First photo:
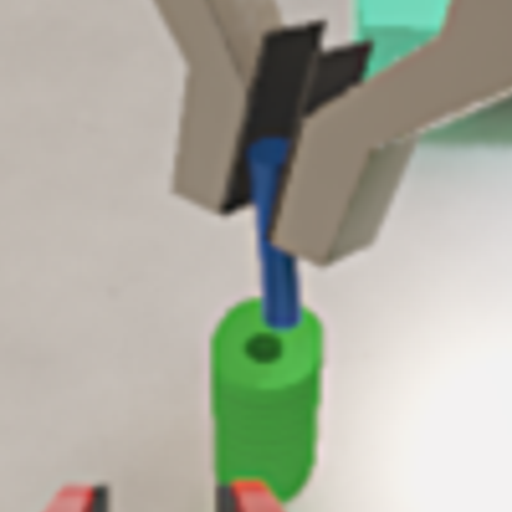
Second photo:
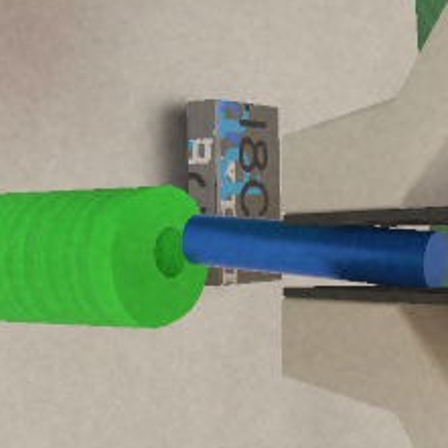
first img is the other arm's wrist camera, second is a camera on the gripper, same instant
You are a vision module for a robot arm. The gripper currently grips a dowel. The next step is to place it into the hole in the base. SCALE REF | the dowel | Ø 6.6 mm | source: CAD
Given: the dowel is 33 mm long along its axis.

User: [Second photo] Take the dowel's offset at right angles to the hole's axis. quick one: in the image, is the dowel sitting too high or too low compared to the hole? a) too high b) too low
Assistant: a
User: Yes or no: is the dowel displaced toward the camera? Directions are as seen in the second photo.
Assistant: Yes
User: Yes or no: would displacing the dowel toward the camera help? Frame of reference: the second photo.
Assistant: No
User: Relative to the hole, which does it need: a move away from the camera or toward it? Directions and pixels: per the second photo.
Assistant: away
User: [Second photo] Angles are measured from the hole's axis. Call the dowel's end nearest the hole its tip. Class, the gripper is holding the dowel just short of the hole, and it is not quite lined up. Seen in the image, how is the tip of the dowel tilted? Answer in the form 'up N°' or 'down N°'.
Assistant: up 5°
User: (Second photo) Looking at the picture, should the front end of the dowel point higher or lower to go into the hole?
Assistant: lower
